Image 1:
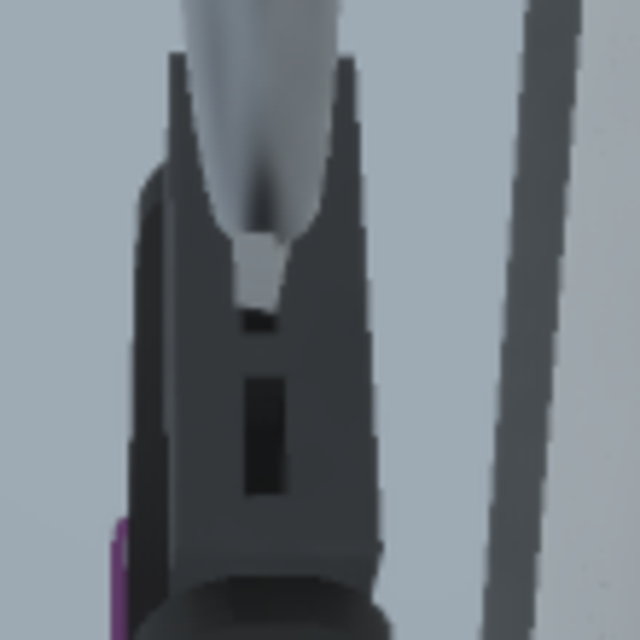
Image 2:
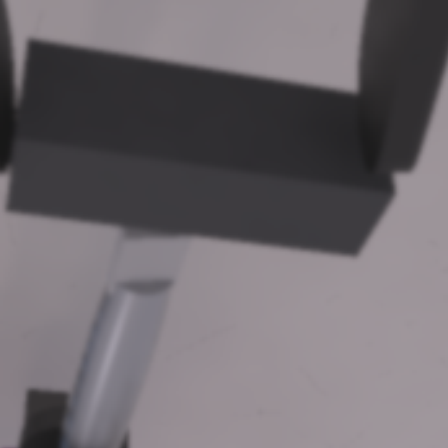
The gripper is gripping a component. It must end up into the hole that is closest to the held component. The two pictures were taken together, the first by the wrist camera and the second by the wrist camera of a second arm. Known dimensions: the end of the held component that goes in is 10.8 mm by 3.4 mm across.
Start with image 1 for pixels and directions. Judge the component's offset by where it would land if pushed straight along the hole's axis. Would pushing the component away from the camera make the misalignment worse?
No
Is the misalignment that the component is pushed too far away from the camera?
No
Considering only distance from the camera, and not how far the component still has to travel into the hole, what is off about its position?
It is too close to the camera
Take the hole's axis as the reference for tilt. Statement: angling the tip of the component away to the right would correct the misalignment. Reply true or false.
false
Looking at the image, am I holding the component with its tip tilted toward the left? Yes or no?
No
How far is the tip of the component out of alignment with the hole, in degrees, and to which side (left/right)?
3.8 degrees, right
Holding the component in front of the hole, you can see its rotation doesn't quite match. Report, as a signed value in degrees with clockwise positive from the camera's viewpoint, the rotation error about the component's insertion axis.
+12.0 degrees
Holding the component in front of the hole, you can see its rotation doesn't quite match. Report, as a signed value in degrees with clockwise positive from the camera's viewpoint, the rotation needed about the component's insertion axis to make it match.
-12.0 degrees
